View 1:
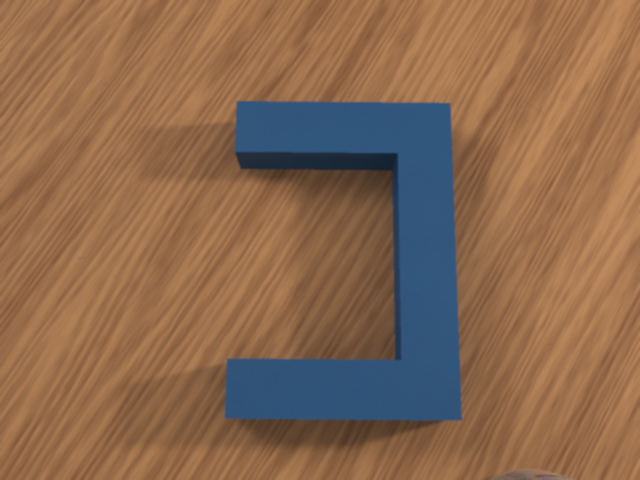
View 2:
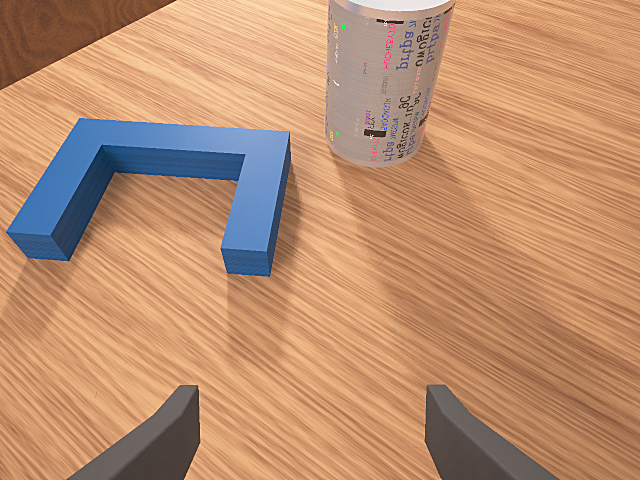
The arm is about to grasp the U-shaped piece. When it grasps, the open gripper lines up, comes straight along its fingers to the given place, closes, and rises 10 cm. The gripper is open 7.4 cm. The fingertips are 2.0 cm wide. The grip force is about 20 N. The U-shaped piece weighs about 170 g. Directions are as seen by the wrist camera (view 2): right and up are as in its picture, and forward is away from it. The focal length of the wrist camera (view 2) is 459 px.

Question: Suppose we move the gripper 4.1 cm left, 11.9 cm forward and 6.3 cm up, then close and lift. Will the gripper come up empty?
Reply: No.

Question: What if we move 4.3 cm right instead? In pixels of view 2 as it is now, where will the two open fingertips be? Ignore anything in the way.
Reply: (330, 415) and (555, 415)

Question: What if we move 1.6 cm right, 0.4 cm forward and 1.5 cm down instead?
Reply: (248, 455) and (468, 454)

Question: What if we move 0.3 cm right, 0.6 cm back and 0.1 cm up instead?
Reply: (203, 419) and (438, 418)
